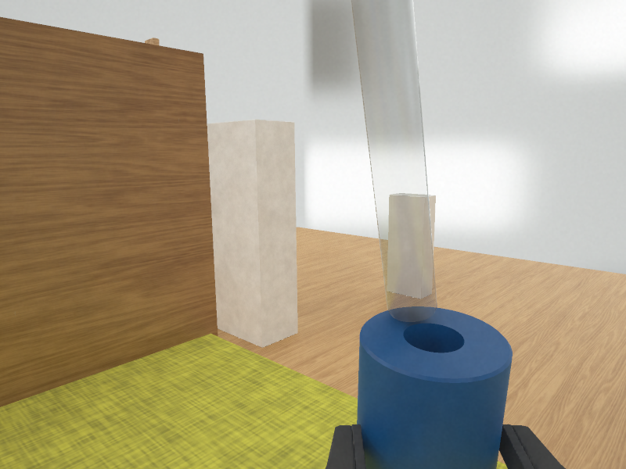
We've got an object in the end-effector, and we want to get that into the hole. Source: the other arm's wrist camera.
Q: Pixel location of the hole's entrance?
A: (433, 337)
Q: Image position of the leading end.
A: (412, 310)
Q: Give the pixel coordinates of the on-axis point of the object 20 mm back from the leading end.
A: (401, 198)
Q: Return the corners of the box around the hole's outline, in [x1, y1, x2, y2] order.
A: [403, 323, 464, 352]
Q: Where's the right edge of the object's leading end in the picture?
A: (435, 310)
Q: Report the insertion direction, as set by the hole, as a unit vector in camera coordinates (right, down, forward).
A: [0.00, 0.96, 0.29]
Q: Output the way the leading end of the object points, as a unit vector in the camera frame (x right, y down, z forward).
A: [0.15, 0.94, 0.31]
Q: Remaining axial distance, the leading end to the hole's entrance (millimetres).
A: 1.0 mm
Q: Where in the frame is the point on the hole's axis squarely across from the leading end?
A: (433, 331)
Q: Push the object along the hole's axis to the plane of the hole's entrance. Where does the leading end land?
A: (412, 316)
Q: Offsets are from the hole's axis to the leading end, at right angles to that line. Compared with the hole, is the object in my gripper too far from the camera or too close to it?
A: It's too far from the camera.
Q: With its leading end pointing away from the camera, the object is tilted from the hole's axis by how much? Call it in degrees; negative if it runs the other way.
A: 3.5
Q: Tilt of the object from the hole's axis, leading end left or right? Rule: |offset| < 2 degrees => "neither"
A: right
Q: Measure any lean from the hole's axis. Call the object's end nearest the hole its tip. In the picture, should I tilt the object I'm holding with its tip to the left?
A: Yes
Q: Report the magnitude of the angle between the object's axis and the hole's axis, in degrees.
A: 9.0
